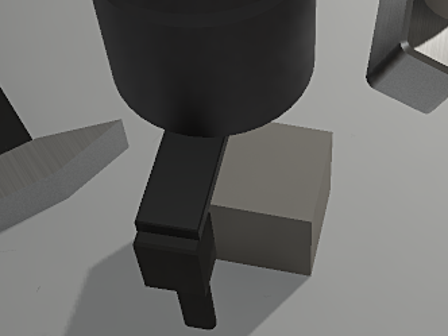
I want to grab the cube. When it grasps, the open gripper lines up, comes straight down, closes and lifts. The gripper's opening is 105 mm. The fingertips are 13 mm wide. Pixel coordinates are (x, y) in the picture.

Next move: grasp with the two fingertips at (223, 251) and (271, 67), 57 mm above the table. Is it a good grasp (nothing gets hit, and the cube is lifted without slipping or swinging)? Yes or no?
No
